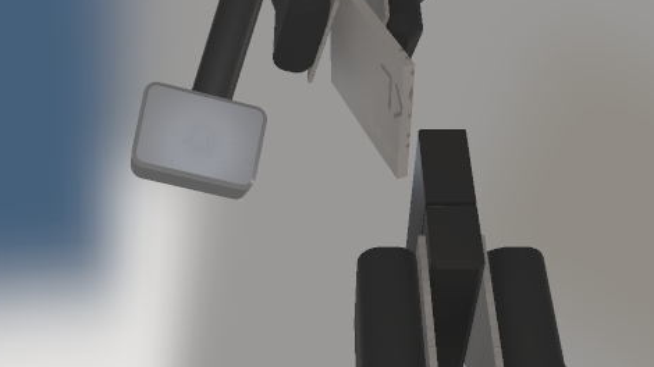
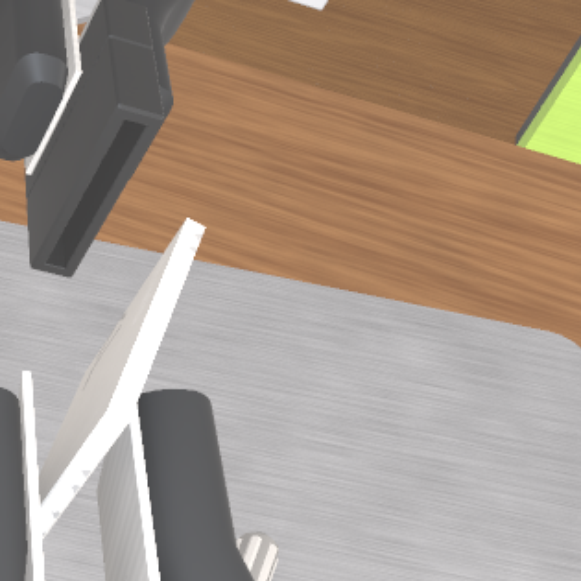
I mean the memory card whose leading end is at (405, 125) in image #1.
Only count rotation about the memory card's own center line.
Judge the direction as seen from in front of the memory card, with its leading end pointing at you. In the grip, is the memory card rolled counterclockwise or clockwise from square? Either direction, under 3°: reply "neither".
Counterclockwise
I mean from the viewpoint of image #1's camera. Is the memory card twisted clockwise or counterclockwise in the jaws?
Counterclockwise
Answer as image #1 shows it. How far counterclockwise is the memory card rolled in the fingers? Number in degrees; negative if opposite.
19
